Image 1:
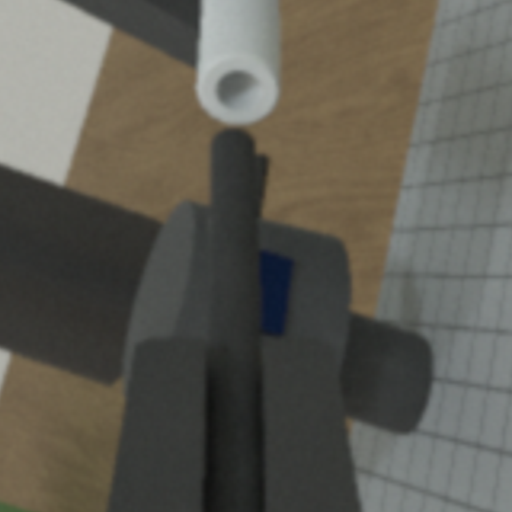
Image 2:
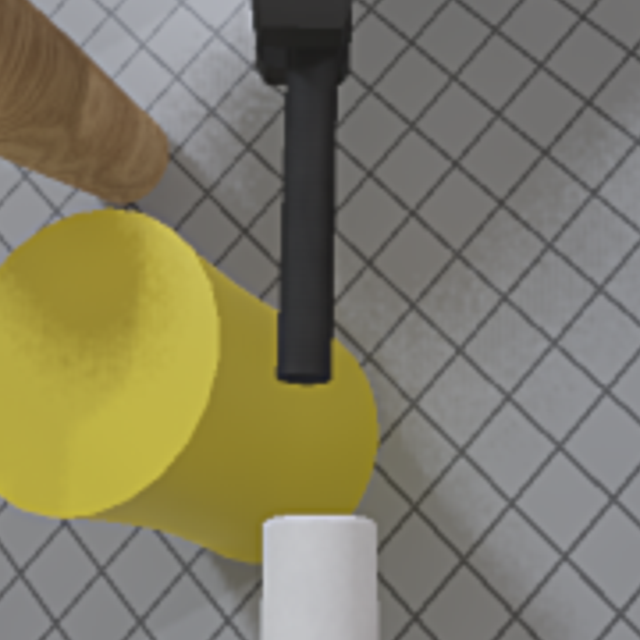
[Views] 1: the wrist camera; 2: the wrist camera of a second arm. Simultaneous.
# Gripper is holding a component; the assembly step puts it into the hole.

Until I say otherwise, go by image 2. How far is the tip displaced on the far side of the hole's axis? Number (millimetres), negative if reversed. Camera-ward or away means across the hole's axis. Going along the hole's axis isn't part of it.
-0.3

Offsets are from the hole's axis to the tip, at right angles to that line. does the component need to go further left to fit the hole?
no

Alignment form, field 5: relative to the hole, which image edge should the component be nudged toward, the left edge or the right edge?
Right edge

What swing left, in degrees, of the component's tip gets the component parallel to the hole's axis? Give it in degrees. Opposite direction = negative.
-1

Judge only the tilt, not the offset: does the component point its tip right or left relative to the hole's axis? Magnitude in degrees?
1° left
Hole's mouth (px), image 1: (238, 90)
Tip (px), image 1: (233, 146)
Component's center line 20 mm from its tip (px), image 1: (233, 306)
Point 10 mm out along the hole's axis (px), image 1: (237, 154)
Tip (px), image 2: (304, 379)
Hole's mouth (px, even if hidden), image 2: (319, 520)
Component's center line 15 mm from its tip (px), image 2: (308, 196)
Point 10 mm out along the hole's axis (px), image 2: (319, 386)
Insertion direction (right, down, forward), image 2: [0.00, 0.89, -0.45]
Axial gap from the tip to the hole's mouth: 10.5 mm
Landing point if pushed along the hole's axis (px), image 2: (303, 520)
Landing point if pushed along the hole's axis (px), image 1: (235, 80)
